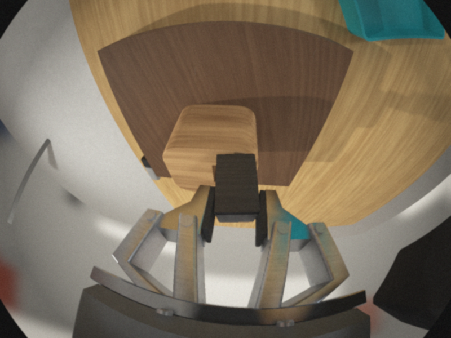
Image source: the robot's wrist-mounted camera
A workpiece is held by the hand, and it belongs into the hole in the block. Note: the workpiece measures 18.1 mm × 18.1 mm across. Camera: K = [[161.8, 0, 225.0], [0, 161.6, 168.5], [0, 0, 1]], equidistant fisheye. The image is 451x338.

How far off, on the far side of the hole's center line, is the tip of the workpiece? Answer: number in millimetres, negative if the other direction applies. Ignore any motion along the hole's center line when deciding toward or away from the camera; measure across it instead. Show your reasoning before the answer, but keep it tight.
Tip at [235, 162], hole at [228, 175]
Gap along the axis ≈ 2.6 mm
Pushed straight in, it lands at [235, 158]
Its miss has a component of 16.9 px to the near side
Scale that way ≈ 1.02 px/mm
Offset = 16.9 / 1.02 = 16.6 mm
So: -16.6
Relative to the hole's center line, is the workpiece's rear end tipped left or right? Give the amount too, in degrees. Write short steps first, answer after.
Tip at [235, 162]
20 mm back along its center line: [236, 199]
If it were straight, that would be at [232, 198]
The difference has a component of 3.8 px right
At about 2.19 px/mm, that's 3.8 / 2.19 = 1.7 mm
Its rear end leans asin(1.7 / 20) = 5° that way, so its tip points left
So: Right, 5°
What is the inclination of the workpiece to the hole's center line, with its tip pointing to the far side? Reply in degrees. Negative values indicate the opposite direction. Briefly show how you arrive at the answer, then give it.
If it were straight, the workpiece would be seen about 53° from end-on
It's seen about 58° from end-on
Its rear end leans 58 - 53 = 5° to the far side, so its tip points to the near side
So: -5
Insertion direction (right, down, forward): [0.09, -0.82, 0.57]
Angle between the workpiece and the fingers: 18°
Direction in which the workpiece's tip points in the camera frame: [0.00, -0.87, 0.49]
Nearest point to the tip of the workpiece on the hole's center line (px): [227, 178]
